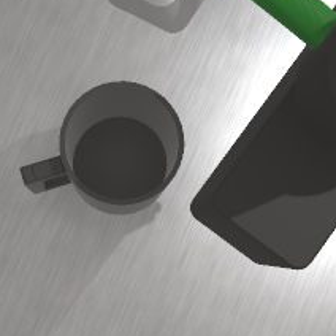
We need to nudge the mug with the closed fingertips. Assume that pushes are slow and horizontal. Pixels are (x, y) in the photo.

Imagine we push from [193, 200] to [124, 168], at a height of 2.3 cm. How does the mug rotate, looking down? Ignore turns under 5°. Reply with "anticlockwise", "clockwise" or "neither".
neither
